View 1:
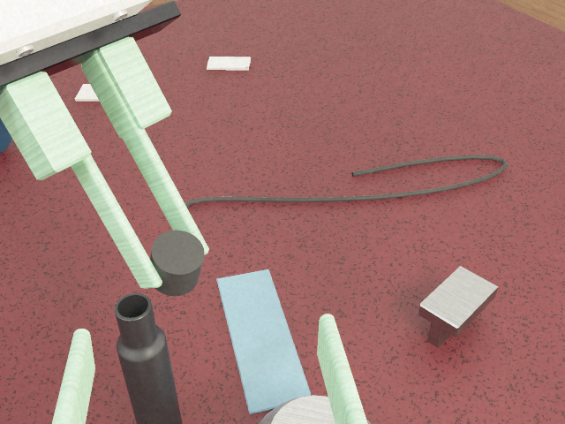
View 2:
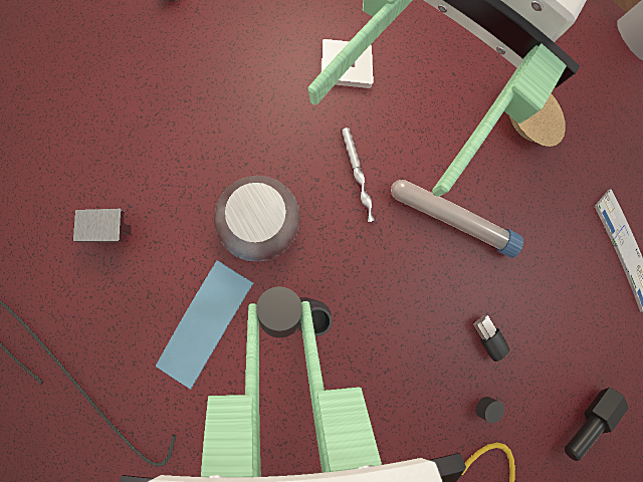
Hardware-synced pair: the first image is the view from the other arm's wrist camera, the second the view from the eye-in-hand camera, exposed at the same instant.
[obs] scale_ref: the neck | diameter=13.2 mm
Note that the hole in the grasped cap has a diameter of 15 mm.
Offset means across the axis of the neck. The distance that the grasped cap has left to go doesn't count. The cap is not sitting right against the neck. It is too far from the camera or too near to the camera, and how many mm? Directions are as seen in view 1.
Too far from the camera, by 6.3 mm.
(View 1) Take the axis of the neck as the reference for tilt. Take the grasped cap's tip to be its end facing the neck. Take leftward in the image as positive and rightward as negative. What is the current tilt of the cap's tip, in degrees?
9°
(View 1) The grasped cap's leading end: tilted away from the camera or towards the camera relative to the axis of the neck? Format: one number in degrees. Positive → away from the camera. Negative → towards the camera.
16
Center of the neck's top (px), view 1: (132, 306)
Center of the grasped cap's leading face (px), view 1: (173, 274)
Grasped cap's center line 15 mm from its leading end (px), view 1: (178, 251)
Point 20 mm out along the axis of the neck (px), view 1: (123, 265)
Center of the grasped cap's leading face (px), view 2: (279, 317)
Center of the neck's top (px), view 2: (317, 321)
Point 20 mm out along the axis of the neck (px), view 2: (323, 325)
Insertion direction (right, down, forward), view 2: [-0.12, 0.13, 0.98]
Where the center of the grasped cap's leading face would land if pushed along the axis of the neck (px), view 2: (279, 316)
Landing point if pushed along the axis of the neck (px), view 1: (175, 284)
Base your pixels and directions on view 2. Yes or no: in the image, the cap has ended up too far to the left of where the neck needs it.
Yes
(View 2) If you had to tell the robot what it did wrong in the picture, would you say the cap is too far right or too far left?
I'd say it's too far left.
